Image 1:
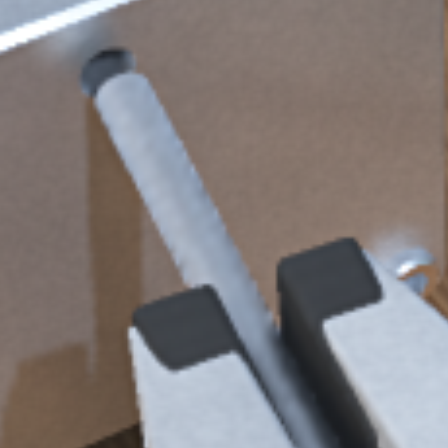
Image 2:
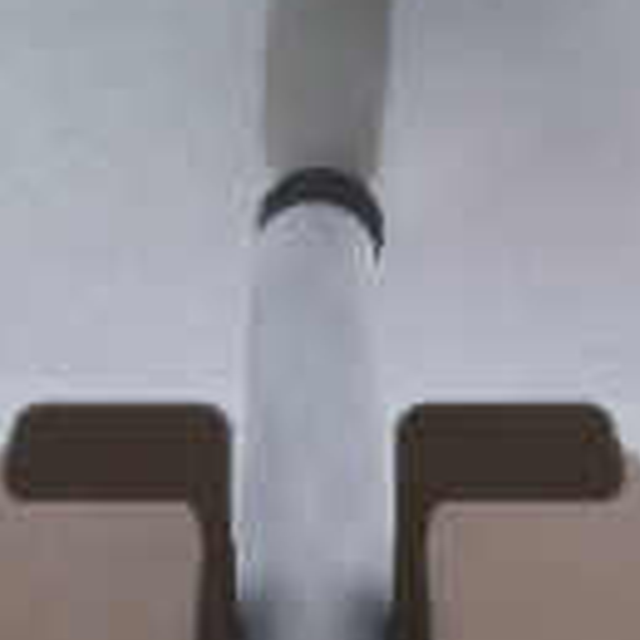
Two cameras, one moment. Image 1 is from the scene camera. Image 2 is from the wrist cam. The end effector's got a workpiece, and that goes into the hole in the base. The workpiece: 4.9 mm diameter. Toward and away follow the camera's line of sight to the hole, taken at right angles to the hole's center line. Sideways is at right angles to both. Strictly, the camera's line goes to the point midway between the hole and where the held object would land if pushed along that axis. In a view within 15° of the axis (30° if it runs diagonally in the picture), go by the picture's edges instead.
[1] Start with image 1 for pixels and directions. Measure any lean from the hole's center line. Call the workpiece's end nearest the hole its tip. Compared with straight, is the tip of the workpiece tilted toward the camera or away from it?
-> The tip is tilted 3° away from the camera.
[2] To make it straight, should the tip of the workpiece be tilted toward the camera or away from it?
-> The tip should be tilted 3° toward the camera.
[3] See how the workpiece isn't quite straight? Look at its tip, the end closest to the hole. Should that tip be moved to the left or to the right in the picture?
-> Left
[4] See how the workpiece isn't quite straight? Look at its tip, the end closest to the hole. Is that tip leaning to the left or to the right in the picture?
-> Right
